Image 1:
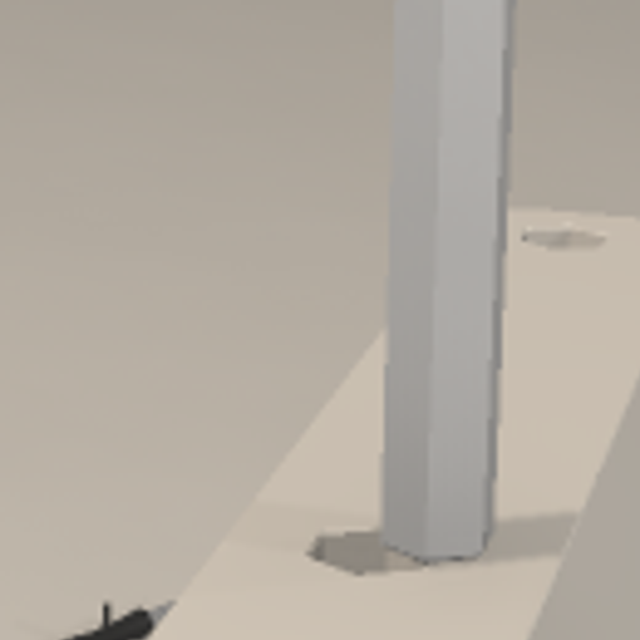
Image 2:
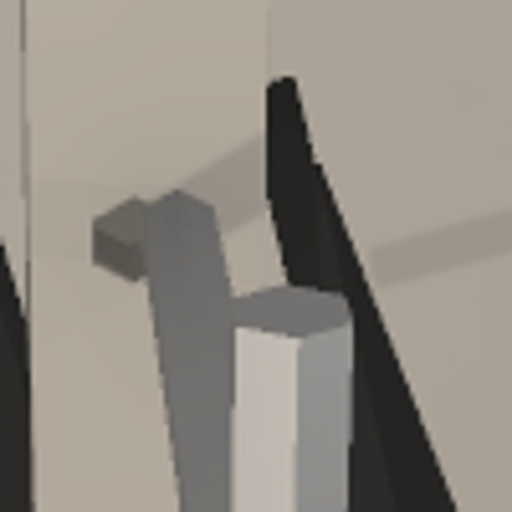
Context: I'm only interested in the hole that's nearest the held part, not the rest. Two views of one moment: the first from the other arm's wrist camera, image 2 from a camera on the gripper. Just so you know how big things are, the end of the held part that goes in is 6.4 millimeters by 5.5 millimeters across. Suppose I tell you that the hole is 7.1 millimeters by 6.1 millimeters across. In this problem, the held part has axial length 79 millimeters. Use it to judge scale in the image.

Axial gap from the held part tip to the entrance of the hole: 0.1 mm
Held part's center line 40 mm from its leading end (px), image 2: [220, 464]
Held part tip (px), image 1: [437, 544]
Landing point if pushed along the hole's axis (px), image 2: [177, 224]
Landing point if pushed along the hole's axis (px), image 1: [436, 547]
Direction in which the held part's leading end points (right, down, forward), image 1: [-0.02, 0.93, 0.37]
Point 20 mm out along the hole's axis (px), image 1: [381, 183]
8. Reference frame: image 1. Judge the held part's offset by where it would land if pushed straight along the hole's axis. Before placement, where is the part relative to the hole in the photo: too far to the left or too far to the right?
It's too far to the right.
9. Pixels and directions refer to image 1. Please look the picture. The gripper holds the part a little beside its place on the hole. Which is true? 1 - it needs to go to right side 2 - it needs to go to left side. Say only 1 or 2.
2
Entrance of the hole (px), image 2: [134, 241]
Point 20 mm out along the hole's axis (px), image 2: [150, 350]
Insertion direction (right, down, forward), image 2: [-0.08, -0.47, 0.88]
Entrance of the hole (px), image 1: [372, 549]
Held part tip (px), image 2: [177, 225]
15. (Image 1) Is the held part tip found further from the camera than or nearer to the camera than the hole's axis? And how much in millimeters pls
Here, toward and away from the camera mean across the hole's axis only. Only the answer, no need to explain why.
Further, 0.6 mm
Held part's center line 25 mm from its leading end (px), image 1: [453, 83]
